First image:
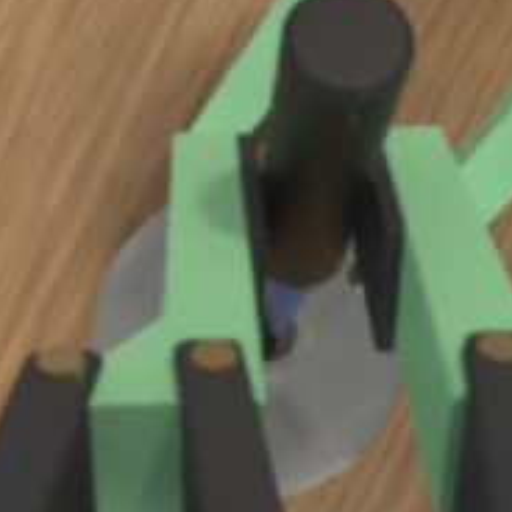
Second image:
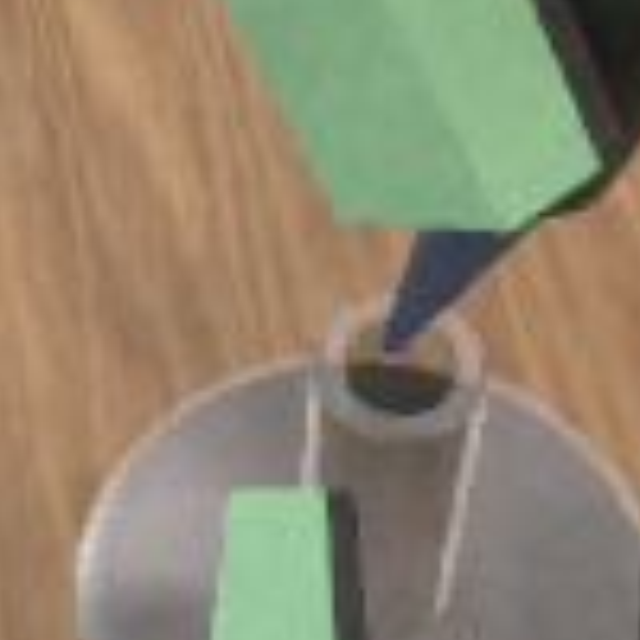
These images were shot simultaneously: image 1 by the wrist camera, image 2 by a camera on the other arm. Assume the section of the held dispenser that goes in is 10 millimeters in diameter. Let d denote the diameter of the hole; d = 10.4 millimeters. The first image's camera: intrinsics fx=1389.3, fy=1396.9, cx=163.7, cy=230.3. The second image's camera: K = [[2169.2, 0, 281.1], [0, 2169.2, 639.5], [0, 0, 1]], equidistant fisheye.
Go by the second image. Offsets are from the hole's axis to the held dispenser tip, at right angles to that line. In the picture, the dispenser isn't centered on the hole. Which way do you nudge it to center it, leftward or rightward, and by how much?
Rightward, 1 mm
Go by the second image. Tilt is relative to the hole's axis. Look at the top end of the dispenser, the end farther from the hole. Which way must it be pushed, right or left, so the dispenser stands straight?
Left
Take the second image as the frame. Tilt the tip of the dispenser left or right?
Right
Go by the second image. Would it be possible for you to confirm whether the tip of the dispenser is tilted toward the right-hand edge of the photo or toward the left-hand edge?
It is tilted toward the left-hand edge.
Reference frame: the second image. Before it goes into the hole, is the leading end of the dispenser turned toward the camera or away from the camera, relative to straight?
away
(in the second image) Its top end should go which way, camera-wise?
Away from the camera.
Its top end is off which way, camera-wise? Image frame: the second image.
Toward the camera.
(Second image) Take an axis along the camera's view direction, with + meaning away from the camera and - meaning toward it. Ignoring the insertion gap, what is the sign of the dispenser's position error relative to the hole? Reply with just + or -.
-
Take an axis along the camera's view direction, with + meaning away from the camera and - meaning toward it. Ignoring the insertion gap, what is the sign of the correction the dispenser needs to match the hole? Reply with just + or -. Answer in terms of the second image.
+
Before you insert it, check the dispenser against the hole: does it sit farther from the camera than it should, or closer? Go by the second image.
Closer
